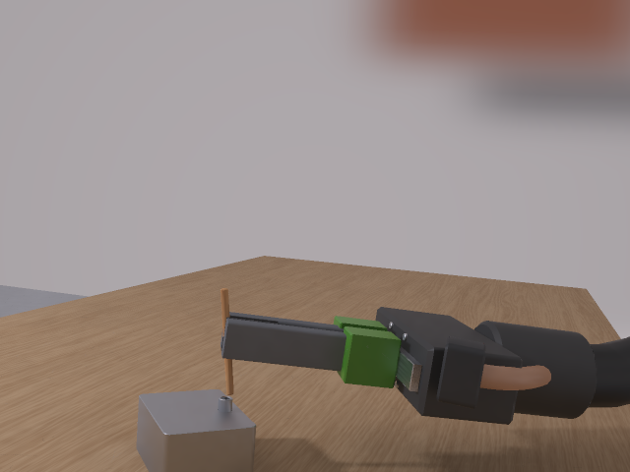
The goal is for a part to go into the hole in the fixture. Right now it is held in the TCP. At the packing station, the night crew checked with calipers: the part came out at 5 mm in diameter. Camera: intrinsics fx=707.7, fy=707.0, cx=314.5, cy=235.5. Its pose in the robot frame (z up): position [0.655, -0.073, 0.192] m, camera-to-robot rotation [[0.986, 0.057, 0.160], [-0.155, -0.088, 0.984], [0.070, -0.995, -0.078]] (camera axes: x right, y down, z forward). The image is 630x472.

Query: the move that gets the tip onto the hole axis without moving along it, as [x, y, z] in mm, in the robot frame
[-2.9, 0.0, 0.0]
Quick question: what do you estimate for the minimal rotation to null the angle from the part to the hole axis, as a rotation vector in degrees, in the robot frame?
[1, 7, 0]
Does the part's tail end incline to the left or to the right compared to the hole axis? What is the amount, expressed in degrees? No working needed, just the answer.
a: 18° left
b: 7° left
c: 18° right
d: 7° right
b
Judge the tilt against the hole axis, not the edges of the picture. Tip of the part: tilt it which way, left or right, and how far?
7° to the left
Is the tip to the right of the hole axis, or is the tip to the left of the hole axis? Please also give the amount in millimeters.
Right, 2.9 mm
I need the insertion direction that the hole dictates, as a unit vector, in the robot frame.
[0.00, 0.00, -1.00]
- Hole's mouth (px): (225, 397)
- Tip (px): (230, 394)
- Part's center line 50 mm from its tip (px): (226, 319)
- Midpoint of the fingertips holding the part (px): (223, 333)
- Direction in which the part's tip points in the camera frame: [0.04, 1.00, 0.09]
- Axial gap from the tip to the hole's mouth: 2.3 mm
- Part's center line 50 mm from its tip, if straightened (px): (234, 319)
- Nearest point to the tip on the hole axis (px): (225, 394)
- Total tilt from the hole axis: 7°
